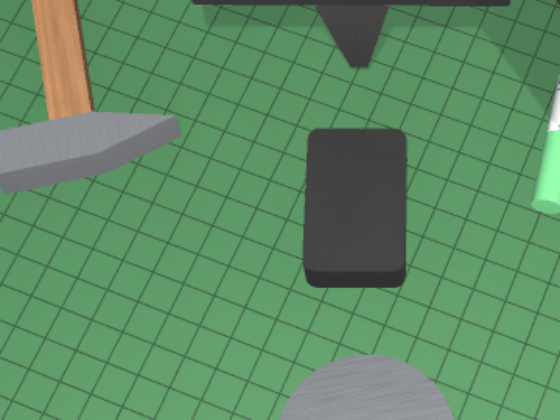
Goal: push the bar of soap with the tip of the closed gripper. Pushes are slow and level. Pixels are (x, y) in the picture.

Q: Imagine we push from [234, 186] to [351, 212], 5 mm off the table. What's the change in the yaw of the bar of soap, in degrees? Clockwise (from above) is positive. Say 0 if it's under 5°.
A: 0
